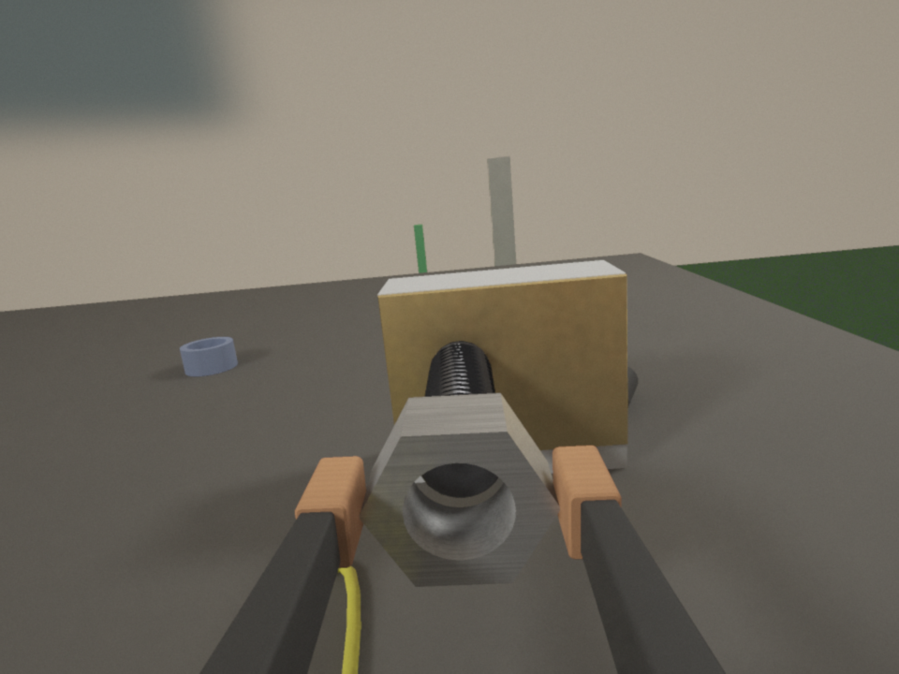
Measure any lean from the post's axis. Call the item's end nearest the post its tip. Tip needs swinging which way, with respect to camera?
Away from the camera.

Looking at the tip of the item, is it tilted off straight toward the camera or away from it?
Toward

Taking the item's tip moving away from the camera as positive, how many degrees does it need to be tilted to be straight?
2°

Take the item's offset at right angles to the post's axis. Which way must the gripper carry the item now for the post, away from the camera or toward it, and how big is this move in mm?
Away from the camera, 1 mm.

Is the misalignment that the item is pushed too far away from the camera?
No
